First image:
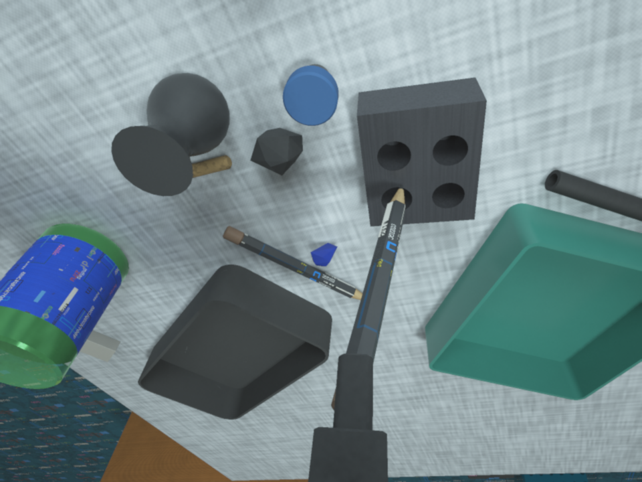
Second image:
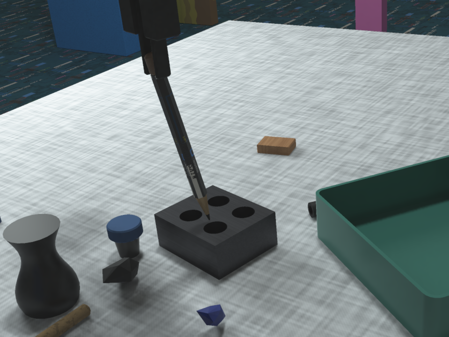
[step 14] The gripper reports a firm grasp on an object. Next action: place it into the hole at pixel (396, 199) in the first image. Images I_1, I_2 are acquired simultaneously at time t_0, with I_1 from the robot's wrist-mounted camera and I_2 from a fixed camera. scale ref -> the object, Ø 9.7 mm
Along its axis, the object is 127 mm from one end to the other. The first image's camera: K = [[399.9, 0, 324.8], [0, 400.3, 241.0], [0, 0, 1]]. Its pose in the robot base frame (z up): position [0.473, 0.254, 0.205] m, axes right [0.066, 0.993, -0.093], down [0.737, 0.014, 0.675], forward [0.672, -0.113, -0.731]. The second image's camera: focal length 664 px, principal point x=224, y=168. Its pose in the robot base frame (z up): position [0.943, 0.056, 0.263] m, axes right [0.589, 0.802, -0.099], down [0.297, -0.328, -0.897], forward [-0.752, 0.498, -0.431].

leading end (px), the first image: x=402, y=185
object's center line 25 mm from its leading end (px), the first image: x=395, y=212
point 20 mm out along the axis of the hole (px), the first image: x=398, y=223
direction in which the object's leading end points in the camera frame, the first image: [0.27, -0.61, 0.74]
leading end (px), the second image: x=209, y=219
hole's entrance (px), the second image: x=215, y=227
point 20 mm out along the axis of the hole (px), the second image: x=212, y=202
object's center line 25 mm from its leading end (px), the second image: x=199, y=190
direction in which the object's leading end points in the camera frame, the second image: [0.27, 0.84, 0.46]
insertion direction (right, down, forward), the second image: [0.10, 0.90, 0.43]
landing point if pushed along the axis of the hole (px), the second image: x=209, y=221
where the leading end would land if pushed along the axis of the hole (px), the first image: x=401, y=184
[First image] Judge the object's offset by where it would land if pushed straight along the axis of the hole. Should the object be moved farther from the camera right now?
Yes
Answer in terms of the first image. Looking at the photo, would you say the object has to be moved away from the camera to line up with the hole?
Yes
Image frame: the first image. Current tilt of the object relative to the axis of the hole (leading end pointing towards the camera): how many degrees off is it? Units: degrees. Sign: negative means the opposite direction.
-5
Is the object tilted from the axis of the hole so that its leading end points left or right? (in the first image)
right
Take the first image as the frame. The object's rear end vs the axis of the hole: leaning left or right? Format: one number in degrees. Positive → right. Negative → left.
-9
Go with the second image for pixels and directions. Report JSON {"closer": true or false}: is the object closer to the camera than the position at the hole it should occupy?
{"closer": false}
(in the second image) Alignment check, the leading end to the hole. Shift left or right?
right
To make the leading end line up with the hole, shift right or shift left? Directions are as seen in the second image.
right
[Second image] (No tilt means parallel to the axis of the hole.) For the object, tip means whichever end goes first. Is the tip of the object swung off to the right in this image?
Yes.
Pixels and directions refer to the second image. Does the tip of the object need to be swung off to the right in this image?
No.
